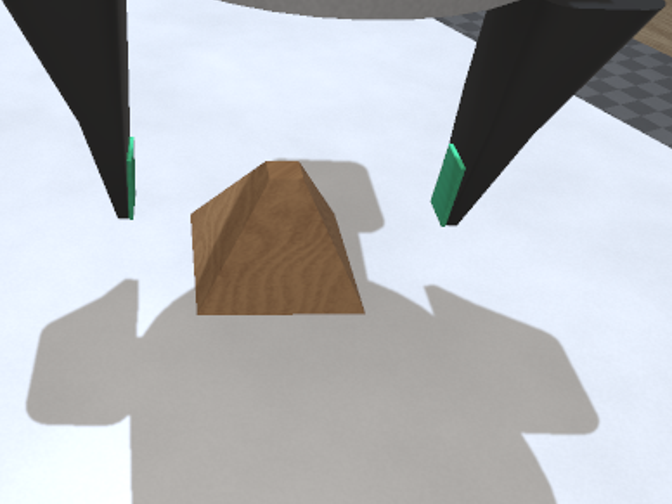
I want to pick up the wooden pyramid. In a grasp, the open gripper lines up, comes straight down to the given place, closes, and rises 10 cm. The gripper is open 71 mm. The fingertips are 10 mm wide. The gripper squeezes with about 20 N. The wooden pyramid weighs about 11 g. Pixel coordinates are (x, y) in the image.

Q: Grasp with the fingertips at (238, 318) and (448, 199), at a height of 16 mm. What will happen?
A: The fingers miss it, and close on air.
